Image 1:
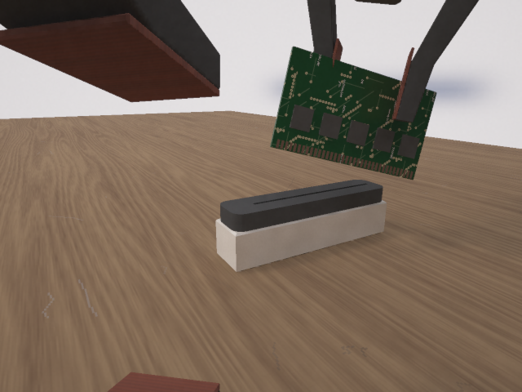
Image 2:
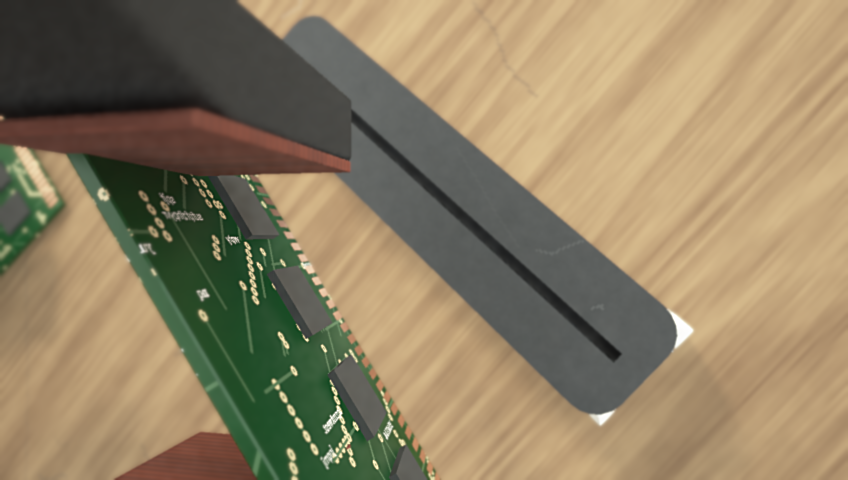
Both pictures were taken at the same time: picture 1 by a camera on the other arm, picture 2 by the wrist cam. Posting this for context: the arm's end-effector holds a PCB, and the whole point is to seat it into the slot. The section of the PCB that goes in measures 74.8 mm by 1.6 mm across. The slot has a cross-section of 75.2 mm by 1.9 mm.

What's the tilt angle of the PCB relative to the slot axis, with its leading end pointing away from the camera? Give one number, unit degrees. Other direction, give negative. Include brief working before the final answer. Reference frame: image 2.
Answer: Leading end at [318, 285]
30 mm back along its center line: [241, 310]
If it were straight, that would be at [180, 267]
The difference has a component of 65.0 px towards the camera
At about 7.95 px/mm, that's 65.0 / 7.95 = 8.2 mm
Its rear end leans asin(8.2 / 30) = 16° that way, so its leading end points away from the camera
Answer: 16
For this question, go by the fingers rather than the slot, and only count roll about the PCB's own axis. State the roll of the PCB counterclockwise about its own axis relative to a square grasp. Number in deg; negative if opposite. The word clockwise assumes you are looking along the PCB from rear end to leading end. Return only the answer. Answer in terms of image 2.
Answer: 32
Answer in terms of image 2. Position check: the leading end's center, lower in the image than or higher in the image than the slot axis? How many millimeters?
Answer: 19.6 mm lower
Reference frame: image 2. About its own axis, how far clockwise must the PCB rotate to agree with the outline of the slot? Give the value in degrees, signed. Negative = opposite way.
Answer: -16
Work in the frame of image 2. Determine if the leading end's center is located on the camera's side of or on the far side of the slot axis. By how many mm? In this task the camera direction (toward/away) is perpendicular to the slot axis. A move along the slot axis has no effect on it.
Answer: 9.3 mm to the far side
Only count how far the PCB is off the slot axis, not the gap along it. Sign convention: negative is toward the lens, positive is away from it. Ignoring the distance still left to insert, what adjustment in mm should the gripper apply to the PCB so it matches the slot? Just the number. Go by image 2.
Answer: -9.3
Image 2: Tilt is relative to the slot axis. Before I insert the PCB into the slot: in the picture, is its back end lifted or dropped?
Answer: Dropped
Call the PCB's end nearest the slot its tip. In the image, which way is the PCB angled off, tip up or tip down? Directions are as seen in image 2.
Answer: Tip up
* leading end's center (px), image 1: [345, 164]
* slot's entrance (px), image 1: [315, 192]
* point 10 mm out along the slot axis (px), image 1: [316, 174]
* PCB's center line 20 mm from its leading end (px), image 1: [356, 121]
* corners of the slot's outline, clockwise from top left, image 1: [255, 203], [364, 183], [366, 184], [257, 204]
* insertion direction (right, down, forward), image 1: [0.00, 0.96, 0.30]
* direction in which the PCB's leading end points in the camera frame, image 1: [-0.22, 0.97, 0.11]
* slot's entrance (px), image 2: [451, 206]
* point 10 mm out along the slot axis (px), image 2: [434, 194]
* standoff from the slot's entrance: 19.5 mm
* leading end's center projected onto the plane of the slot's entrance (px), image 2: [370, 292]
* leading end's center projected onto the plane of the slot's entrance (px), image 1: [342, 204]
